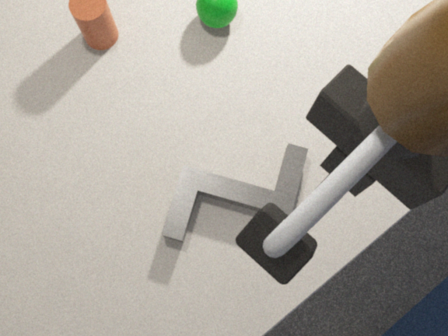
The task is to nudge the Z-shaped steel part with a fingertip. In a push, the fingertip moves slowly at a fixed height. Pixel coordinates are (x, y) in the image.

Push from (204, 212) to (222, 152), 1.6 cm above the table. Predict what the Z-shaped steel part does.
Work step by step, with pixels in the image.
In the image, it goes mostly up.
The center of mass is at (236, 192).
The push's line passes left of the center of mass.
Pushing up, left of the center of mass, turns it clockwise.
Answer: It slides, and turns clockwise by about 40° (seen from above).
